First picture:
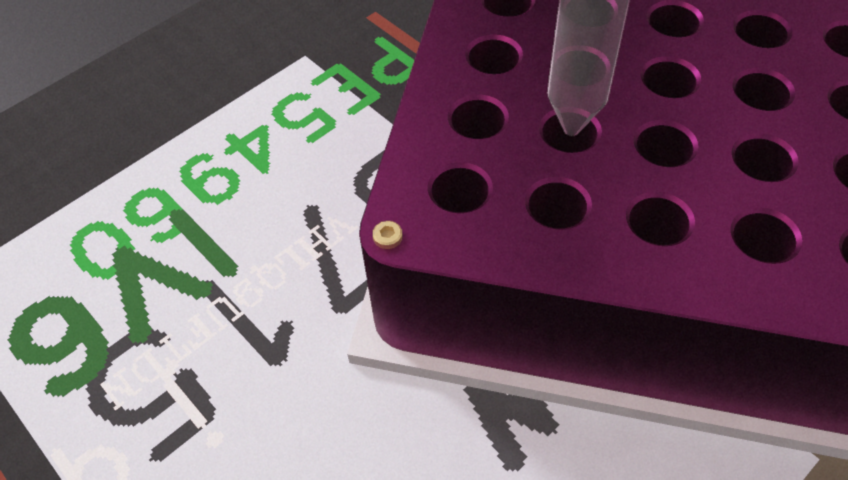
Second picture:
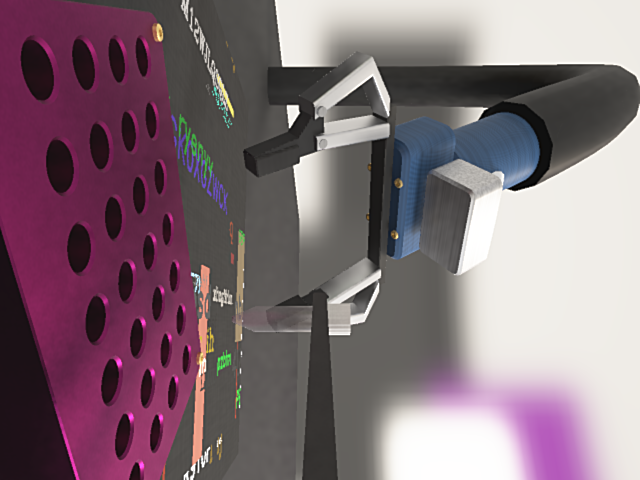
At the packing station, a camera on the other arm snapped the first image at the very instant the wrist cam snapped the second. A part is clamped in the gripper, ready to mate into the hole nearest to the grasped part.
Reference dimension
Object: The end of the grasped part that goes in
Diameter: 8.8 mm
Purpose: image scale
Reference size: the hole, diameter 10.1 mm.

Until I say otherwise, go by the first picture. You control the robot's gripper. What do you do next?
It's lined up and straight, so push it straight in.
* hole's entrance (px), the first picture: [558, 202]
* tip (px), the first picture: [571, 130]
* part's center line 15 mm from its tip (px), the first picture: [584, 56]
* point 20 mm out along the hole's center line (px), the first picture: [571, 122]
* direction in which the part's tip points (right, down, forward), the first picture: [0.03, 0.57, 0.82]
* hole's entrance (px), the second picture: [181, 319]
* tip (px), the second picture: [232, 319]
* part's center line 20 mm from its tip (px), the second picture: [289, 319]
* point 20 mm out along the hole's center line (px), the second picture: [237, 319]
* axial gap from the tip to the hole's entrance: 18.2 mm
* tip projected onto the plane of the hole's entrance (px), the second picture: [181, 319]
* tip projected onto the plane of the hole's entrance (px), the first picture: [559, 202]
